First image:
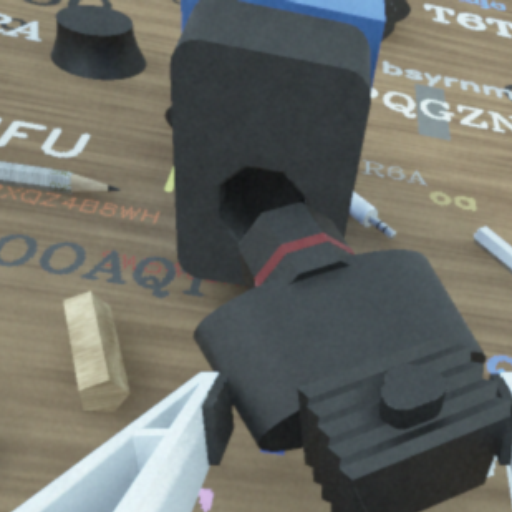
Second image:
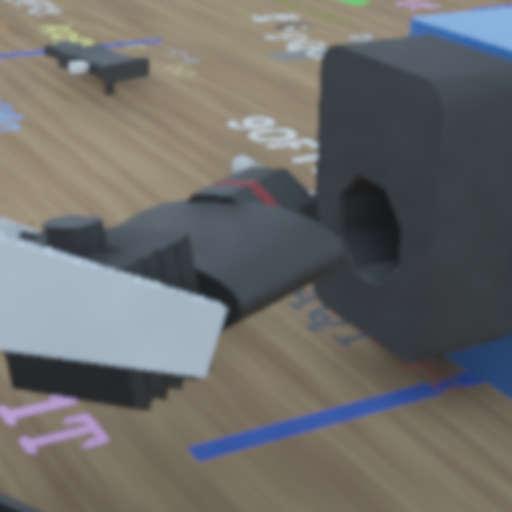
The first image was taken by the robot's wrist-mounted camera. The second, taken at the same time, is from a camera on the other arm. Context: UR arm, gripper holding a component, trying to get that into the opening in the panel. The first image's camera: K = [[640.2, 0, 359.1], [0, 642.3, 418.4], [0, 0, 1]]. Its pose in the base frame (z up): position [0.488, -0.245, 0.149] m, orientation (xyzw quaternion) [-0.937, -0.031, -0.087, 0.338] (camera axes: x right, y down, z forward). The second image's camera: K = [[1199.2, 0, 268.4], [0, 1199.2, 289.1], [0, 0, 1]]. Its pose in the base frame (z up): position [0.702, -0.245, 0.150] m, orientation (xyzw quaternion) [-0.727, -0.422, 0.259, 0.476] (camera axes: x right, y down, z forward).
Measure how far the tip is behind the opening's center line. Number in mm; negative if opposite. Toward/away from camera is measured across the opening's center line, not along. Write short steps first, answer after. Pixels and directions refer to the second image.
The second image: tip at [276, 217], opening at [368, 231]
The first image: tip at [285, 246], opening at [261, 210]
Let g be the gap along the axis, d the offset away from the second image's camera, and s the offset downward in the second image
s ≈ -7.4 mm
In the second image it looks 19.4 mm out along the axis: 0.83 g + 0.55 d + 0.01 s = 19.4
In the first image it looks 6.9 mm across the axis (right is positive): -0.87 d + 0.5 s = 6.9
Solving: g = 31.5 mm, d = -12.2 mm
Final answer: -12.2
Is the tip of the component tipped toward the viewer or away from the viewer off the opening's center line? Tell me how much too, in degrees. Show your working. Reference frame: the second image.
If it were straight, the component would be seen about 61° from end-on
It's seen about 38° from end-on
Its back end leans 61 - 38 = 23° toward the viewer, so its tip points away from the viewer
Final answer: 23 degrees away
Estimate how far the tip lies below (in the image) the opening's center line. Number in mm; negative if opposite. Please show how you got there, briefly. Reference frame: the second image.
Tip at [276, 217], opening at [368, 231]
Gap along the axis ≈ 31.3 mm
Pushed straight in, it lands at [390, 195]
Its miss has a component of 30.7 px toward the top of the picture
Scale that way ≈ 4.15 px/mm
Offset = 30.7 / 4.15 = 7.4 mm
Final answer: -7.4
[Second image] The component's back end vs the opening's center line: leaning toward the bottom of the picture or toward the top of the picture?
down
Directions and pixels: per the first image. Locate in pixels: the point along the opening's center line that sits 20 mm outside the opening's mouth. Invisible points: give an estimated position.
[254, 253]
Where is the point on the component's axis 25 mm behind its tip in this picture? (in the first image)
[326, 315]
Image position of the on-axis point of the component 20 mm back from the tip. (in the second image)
[225, 245]
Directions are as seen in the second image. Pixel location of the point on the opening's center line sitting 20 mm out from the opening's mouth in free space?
[299, 245]
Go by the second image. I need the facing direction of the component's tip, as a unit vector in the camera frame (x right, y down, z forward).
[0.55, -0.34, 0.76]
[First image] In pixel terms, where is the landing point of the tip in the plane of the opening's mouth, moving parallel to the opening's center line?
[293, 177]
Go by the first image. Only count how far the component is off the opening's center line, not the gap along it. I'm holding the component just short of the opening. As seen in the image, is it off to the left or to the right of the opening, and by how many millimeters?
To the right, 7.3 mm
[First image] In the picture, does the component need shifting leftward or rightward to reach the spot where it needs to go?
It needs shifting leftward.
